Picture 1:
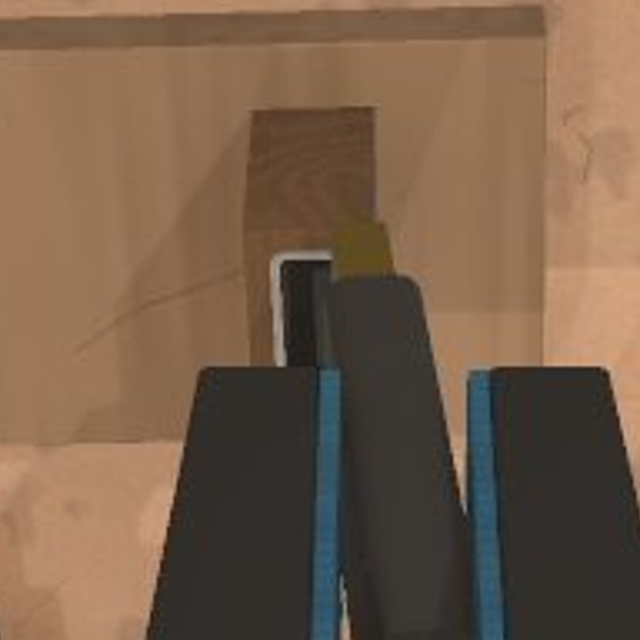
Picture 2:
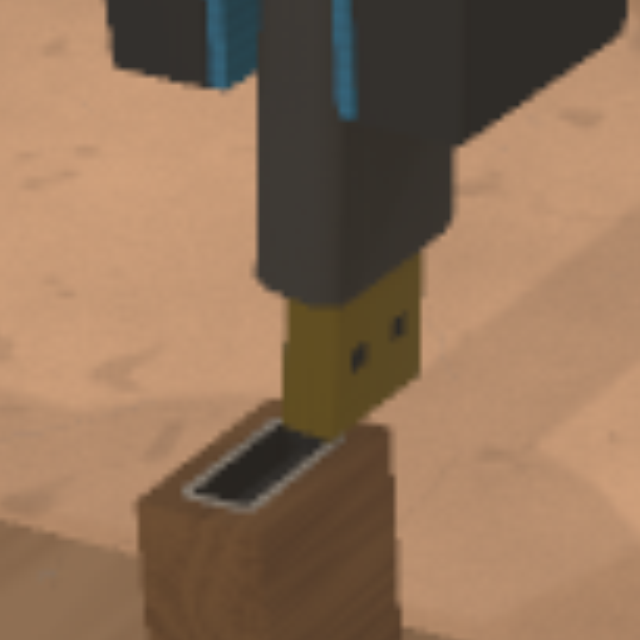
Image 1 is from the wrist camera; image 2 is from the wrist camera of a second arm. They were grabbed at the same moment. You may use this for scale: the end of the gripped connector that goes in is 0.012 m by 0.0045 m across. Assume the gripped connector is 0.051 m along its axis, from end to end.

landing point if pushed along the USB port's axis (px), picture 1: (358, 262)
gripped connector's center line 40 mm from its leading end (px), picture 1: (408, 597)
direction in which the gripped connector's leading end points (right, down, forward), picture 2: [-0.04, 0.77, 0.63]
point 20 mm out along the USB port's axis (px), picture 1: (306, 465)
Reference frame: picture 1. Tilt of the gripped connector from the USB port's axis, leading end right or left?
left
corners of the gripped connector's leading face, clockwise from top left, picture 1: (330, 221), (386, 219), (386, 343), (331, 346)
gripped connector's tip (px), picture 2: (351, 402)
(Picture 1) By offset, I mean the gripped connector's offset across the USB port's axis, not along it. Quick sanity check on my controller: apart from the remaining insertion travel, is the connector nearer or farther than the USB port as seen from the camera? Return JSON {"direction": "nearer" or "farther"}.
{"direction": "nearer"}
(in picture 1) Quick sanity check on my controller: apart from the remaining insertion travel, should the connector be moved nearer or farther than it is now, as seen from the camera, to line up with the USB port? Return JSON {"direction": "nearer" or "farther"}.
{"direction": "farther"}
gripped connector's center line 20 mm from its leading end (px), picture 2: (358, 151)
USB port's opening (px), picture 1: (312, 323)
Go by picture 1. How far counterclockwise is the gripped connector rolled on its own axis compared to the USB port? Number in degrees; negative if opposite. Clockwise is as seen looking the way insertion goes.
-2
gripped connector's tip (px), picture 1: (358, 283)
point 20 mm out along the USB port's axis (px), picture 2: (247, 208)
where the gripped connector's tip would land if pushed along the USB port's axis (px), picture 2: (353, 442)
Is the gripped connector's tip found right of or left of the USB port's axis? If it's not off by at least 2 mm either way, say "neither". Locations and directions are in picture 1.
right
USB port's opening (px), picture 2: (264, 463)
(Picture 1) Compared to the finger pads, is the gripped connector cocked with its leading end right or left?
left
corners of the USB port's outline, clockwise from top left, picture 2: (190, 492), (281, 421), (337, 435), (247, 507)
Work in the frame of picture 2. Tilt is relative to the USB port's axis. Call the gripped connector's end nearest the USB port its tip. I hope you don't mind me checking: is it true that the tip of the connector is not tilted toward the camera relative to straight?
Yes
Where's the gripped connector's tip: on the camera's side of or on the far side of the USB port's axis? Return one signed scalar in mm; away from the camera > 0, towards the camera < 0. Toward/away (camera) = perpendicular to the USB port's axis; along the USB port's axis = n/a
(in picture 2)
+2.6
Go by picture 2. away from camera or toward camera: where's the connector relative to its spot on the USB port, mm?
away from camera, 2.6 mm
